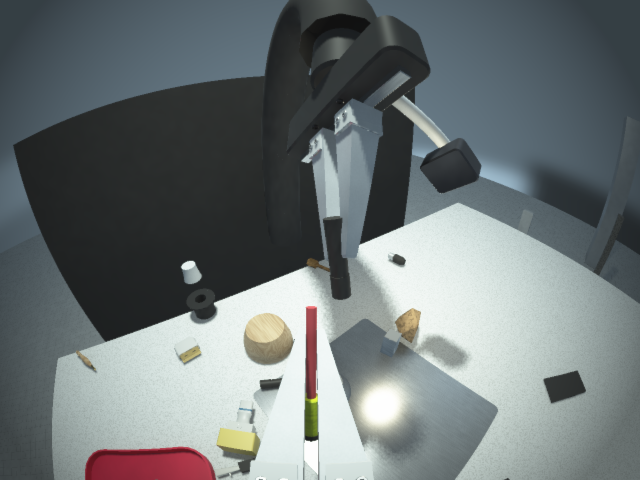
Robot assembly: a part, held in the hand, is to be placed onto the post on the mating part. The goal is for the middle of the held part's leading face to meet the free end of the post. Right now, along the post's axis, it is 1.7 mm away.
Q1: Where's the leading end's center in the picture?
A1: [341, 295]
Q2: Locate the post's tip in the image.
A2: [311, 307]
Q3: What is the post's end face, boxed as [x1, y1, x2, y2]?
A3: [305, 305, 316, 308]
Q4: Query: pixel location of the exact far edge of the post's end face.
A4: [311, 305]
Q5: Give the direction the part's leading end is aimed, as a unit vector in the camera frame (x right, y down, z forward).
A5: [0.13, 0.97, 0.23]
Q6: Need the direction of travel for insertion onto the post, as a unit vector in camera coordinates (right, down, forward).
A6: [0.00, 1.00, -0.01]
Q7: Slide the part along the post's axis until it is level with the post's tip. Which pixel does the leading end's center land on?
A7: [341, 298]
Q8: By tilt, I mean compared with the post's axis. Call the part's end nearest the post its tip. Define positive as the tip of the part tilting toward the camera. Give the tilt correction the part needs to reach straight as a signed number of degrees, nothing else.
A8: 14
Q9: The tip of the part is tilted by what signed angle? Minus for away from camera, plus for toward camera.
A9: -14°
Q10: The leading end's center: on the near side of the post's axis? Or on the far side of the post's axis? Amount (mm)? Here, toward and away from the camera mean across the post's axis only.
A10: far side, 23 mm
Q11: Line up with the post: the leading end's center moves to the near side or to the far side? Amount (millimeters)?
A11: near side, 23 mm
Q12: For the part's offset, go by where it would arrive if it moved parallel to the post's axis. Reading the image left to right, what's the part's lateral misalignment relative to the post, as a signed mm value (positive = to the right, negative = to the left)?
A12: +17 mm
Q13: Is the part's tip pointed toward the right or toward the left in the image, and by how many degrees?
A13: Toward the right, 6°
